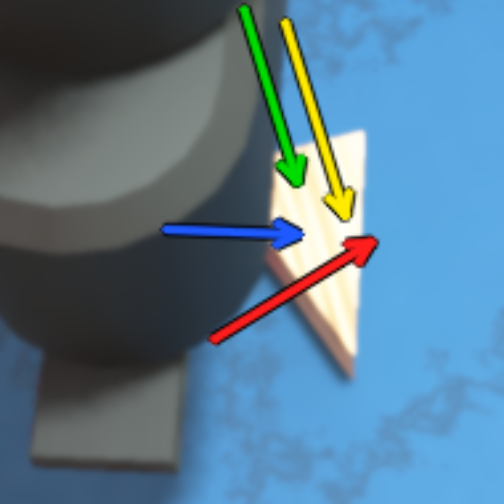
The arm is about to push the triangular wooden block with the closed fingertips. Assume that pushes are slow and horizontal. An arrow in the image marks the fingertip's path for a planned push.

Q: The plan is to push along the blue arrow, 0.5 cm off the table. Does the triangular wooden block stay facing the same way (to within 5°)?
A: No
